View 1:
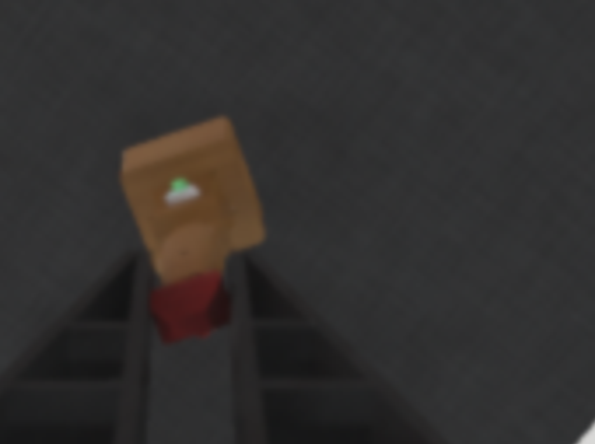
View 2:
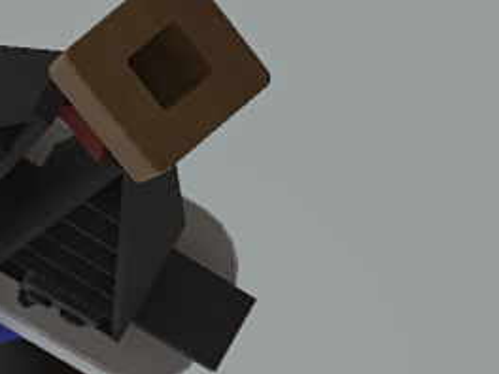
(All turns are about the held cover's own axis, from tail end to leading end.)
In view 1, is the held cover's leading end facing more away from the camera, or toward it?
Away

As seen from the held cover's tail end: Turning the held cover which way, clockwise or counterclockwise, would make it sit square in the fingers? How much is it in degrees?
Clockwise, 20 deg

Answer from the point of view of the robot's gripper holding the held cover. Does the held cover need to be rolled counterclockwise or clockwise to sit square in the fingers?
Clockwise
